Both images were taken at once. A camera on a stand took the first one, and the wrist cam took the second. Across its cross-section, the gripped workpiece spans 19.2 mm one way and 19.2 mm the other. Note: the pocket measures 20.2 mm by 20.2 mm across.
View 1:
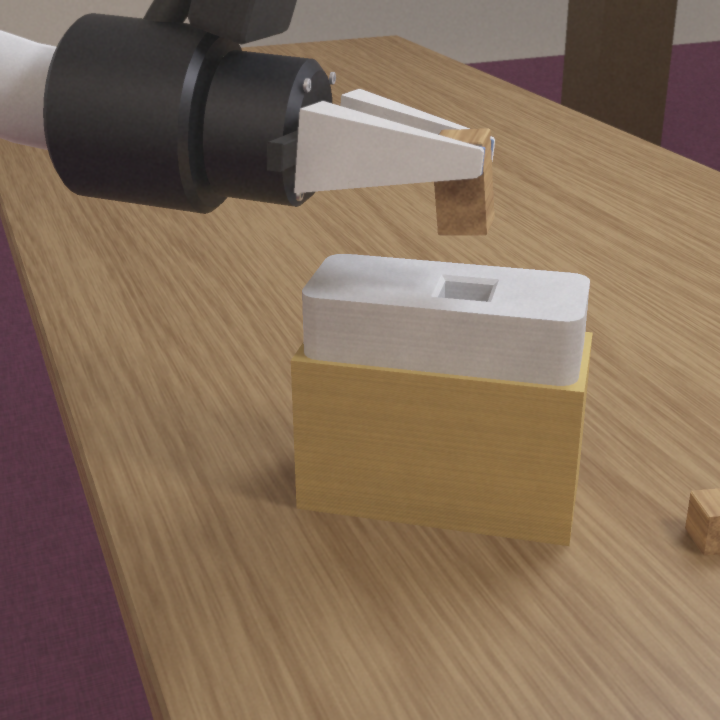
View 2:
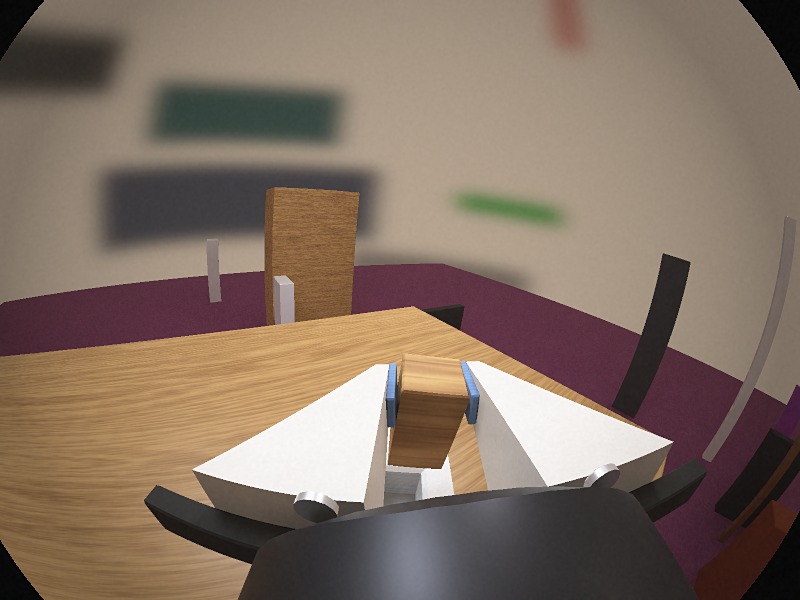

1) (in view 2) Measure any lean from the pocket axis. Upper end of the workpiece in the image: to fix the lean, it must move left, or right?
left

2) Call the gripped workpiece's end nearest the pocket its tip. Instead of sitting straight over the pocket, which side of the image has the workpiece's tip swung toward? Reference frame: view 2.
Left

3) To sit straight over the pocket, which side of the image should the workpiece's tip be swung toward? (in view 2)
Right

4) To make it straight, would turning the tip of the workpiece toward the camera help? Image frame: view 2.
Yes

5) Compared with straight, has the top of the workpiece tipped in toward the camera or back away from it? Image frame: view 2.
It has tipped 5 degrees in toward the camera.

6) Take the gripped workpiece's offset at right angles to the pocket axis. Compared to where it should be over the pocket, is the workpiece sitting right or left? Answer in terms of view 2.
right
